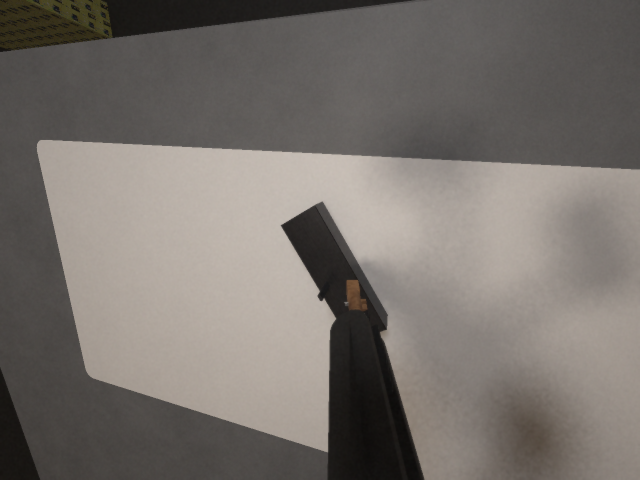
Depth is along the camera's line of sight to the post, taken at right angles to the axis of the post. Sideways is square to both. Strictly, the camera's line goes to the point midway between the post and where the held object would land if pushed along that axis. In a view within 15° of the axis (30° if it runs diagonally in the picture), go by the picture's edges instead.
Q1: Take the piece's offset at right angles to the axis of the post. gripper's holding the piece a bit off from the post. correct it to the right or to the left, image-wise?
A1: to the left

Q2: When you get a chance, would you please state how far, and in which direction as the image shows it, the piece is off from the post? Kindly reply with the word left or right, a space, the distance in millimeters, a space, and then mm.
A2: right 16 mm

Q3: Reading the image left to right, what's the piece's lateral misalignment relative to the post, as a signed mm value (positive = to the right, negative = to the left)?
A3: +16 mm

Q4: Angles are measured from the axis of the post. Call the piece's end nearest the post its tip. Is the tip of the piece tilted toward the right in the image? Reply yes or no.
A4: no

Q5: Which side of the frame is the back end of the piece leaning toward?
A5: Right

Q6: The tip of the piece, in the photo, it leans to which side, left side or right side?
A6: left

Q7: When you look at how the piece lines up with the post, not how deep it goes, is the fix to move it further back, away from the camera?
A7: Yes

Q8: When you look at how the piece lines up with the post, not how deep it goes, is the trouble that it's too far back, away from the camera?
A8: No

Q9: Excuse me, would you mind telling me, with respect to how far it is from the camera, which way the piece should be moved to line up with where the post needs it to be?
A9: Farther from the camera

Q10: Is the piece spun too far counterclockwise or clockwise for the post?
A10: Clockwise

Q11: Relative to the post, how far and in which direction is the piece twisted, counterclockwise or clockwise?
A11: It's twisted 31° clockwise.

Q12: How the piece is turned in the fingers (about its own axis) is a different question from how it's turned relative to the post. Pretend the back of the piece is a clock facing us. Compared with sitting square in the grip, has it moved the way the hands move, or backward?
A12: It has moved the way the hands move, 30°.

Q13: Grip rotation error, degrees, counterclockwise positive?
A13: -30°

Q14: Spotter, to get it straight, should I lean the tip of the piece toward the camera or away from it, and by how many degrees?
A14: Away from the camera, 4°

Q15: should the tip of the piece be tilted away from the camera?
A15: yes
